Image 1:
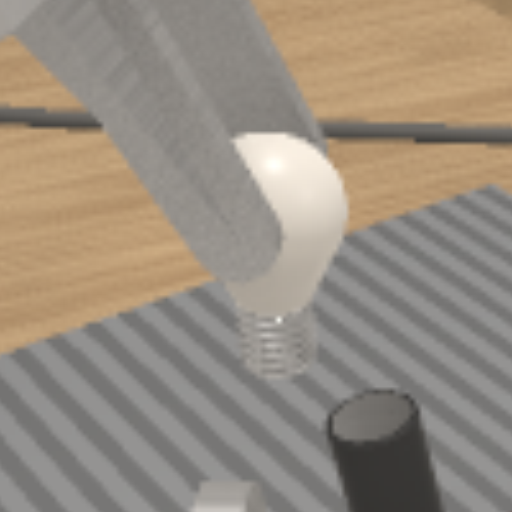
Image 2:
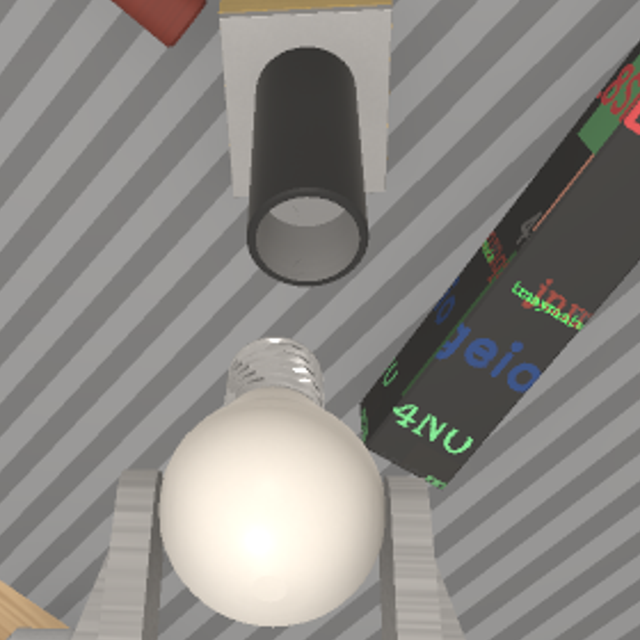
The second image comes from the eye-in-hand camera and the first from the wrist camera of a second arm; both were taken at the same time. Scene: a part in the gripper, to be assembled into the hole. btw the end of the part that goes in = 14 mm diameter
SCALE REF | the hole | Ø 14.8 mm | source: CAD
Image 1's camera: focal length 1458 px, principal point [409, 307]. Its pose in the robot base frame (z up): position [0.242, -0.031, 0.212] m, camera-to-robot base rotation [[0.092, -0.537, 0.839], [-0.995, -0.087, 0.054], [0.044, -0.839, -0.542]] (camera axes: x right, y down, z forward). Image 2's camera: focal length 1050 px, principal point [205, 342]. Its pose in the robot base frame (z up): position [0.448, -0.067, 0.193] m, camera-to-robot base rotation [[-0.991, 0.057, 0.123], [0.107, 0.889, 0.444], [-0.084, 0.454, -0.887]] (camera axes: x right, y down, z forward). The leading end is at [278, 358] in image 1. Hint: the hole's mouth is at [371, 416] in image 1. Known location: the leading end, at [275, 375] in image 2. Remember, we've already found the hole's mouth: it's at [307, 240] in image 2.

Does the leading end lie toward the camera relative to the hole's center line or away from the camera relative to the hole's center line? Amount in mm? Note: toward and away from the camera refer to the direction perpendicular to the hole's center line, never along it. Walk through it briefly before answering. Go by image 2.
Image 2: leading end at [275, 375], hole at [307, 240]
Image 1: leading end at [278, 358], hole at [371, 416]
Let g be the gap along the axis, d the offset away from image 2's camera, and s the offset to the right in image 2
s ≈ -4.5 mm
In image 2 it looks 19.4 mm out along the axis: 0.59 g + 0.81 d + 0.02 s = 19.4
In image 1 it looks 14.6 mm out along the axis: 0.83 g + 0.19 d - 0.53 s = 14.6
Solving: g = 11.1 mm, d = 16.0 mm
=> Away, 16.0 mm

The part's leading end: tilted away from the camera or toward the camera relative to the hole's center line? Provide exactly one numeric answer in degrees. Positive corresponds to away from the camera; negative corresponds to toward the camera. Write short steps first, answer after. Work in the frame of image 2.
If it were straight, the part would be seen about 43° from end-on
It's seen about 32° from end-on
Its rear end leans 43 - 32 = 11° toward the camera, so its leading end points away from the camera
=> 11
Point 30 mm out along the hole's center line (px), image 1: [333, 275]
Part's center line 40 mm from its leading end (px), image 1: [264, 162]
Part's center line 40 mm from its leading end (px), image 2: [270, 563]
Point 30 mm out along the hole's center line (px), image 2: [309, 386]
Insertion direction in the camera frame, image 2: [0.07, -0.66, 0.75]
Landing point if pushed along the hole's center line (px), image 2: [276, 325]
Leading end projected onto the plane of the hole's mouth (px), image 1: [293, 407]

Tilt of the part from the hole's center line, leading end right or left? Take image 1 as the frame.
Left
